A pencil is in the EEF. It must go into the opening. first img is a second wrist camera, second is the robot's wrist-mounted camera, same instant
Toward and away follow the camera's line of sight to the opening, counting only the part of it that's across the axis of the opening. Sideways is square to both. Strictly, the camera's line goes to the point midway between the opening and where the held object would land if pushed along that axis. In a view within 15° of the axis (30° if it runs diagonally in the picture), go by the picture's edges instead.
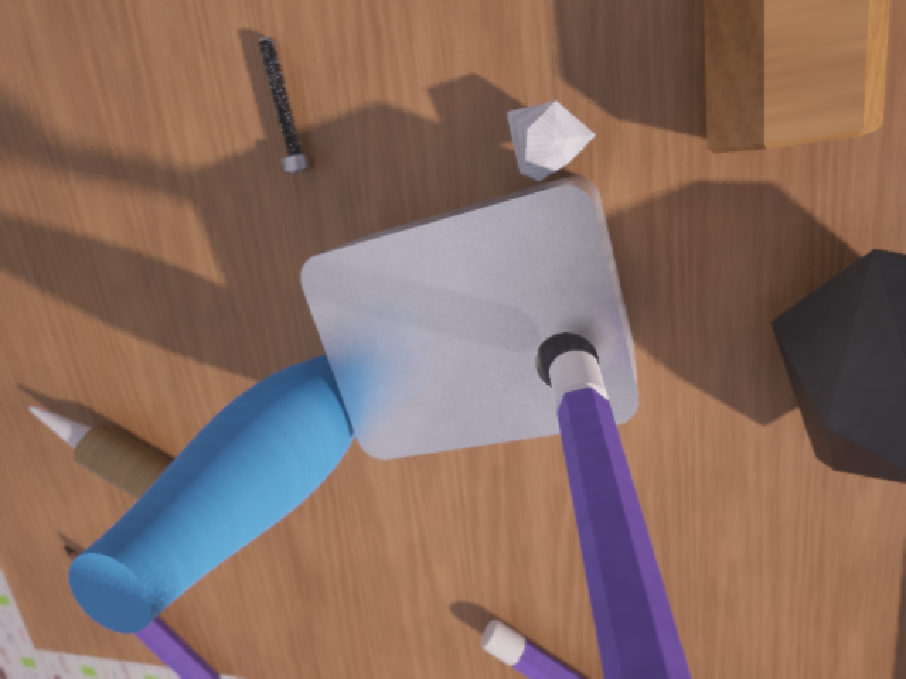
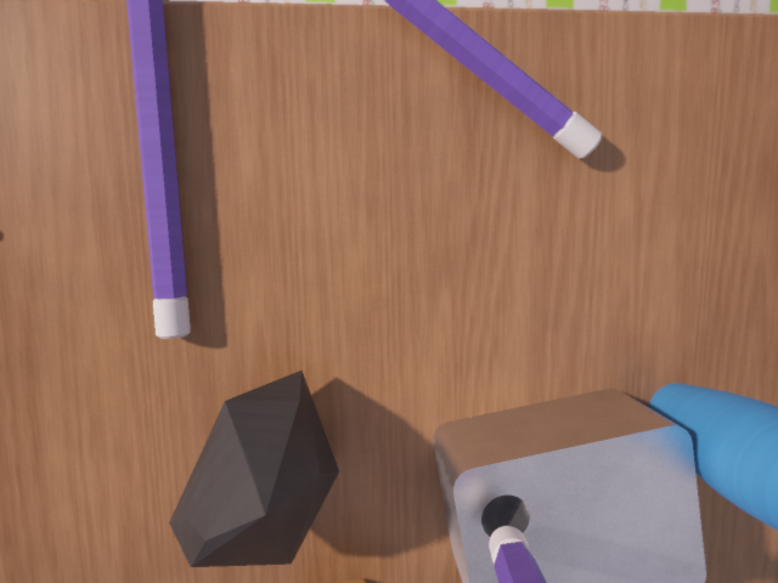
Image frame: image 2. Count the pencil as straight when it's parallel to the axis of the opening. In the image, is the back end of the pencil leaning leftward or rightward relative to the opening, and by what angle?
Leftward, 2°

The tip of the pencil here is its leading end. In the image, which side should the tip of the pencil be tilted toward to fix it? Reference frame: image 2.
Left

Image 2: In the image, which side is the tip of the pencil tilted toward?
Right

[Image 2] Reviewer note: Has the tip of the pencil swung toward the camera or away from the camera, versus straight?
The tip has swung 20° away from the camera.

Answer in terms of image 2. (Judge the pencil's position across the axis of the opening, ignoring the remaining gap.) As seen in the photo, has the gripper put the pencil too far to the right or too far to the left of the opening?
It has put it too far to the left.

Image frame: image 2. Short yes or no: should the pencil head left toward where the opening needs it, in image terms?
No

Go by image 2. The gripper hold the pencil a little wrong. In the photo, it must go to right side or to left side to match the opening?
Right side

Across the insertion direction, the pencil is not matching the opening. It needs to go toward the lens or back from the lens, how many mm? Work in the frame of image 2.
Toward the lens, 1 mm.

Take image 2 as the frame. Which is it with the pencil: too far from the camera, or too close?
Too far from the camera, 1 mm.
